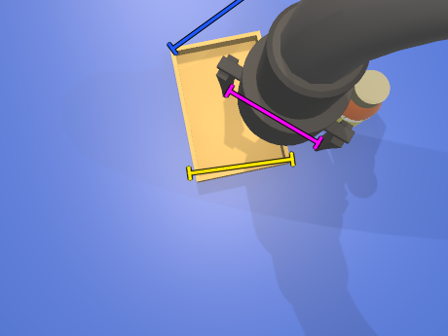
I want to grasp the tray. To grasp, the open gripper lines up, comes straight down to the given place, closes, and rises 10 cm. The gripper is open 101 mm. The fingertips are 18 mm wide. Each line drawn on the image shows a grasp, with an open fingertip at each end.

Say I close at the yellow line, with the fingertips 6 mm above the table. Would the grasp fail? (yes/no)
no
